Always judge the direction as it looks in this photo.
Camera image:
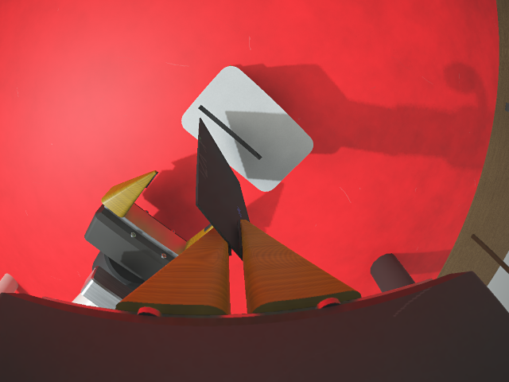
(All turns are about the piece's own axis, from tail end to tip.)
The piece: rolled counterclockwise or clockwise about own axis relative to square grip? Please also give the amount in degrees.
26 deg counterclockwise
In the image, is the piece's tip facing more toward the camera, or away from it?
away
